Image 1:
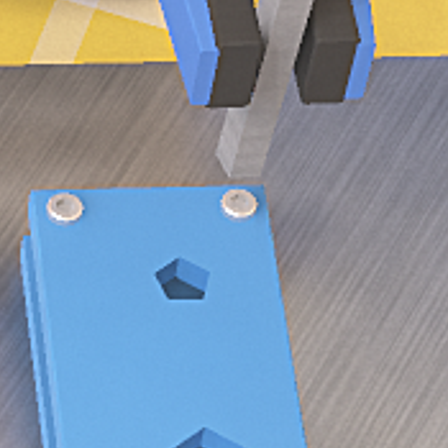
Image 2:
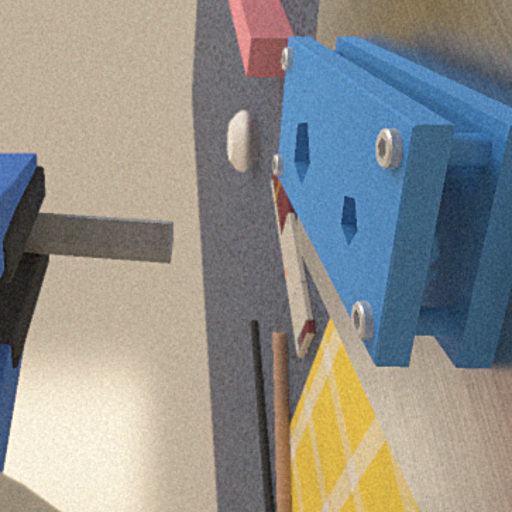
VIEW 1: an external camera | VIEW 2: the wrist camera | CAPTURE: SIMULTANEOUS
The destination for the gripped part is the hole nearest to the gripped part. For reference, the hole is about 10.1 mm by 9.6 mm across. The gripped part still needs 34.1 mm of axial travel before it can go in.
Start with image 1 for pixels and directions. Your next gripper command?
Tilt the gripped part's rear end 6° away from the viewer, pivoting on its leading end. Move the gripped part 5.2 mm to the left and 1.4 mm toward the viewer. Then guide it straight in.

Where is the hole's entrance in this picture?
[183, 280]

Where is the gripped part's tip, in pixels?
[241, 159]

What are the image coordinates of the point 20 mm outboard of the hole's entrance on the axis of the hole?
[198, 210]

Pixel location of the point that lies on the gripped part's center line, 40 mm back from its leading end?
[281, 23]

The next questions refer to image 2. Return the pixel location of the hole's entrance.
[349, 219]

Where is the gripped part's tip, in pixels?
[171, 240]

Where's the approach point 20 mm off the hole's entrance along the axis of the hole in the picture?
[244, 217]

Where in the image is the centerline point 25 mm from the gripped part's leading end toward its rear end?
[49, 232]

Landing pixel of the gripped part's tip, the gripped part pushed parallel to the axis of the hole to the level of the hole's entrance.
[345, 243]

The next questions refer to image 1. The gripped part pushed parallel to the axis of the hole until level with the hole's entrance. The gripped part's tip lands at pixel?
[213, 280]
